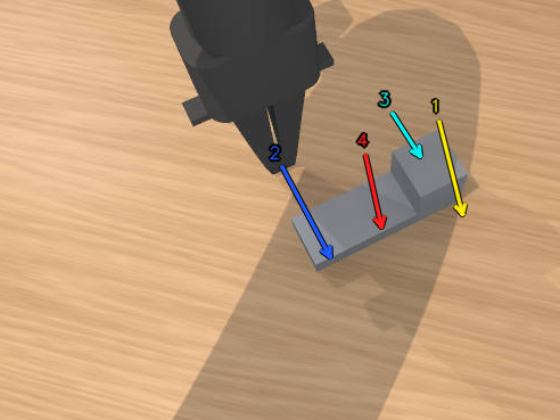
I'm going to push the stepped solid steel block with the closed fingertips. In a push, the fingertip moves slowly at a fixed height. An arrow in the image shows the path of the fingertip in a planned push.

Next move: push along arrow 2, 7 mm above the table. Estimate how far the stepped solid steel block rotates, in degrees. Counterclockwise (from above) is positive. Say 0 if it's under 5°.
28
